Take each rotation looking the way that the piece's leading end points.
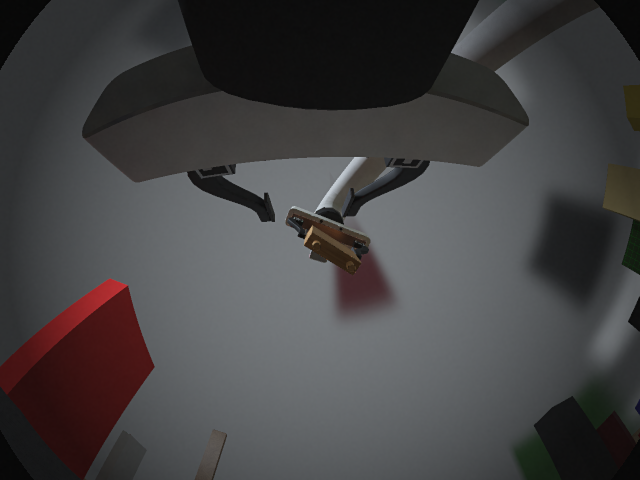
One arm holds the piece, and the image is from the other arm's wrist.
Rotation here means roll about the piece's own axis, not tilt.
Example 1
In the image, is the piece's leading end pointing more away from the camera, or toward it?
toward

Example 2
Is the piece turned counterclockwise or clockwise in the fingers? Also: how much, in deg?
11° counterclockwise
